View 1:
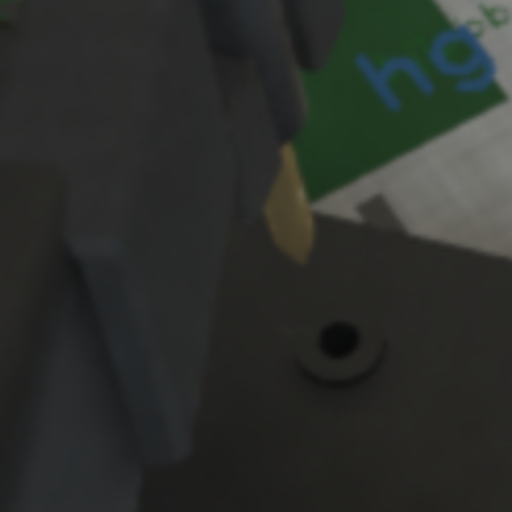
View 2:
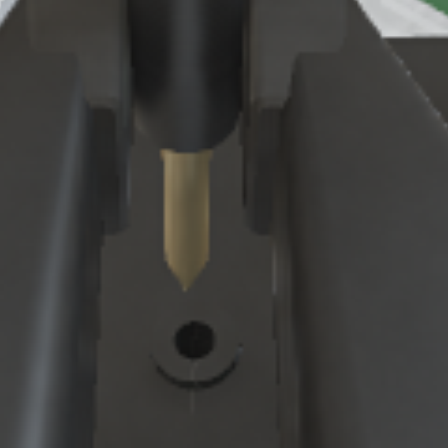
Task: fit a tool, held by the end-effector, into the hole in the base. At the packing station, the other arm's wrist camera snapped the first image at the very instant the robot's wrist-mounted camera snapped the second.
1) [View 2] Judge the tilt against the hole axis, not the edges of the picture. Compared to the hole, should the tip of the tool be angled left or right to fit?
Right.
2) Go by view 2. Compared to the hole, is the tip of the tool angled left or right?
Left.
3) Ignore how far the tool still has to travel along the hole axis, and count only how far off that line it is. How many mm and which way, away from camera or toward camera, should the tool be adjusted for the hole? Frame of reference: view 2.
2.0 mm away from the camera.
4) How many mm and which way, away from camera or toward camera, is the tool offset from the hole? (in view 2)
2.0 mm toward the camera.
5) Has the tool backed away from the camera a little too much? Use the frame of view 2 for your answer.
No
